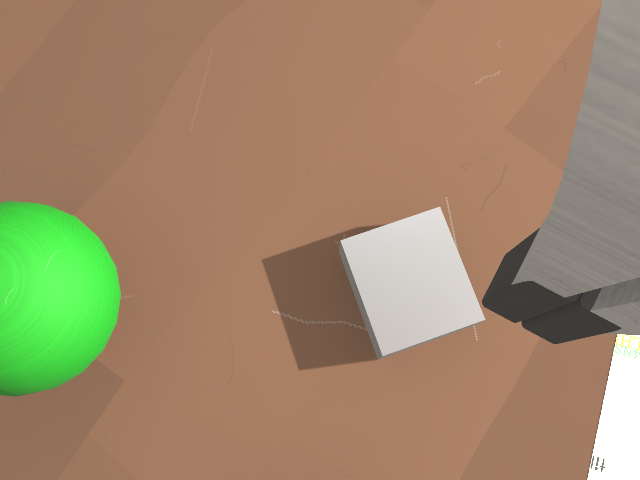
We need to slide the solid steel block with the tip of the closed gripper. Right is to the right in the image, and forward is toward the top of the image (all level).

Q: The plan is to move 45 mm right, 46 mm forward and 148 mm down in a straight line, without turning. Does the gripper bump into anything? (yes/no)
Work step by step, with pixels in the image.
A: Path of the gripper's tip: [531, 298] to [529, 234]
Height above the table: 161 mm to 13 mm
Nothing is in the way.
Answer: no
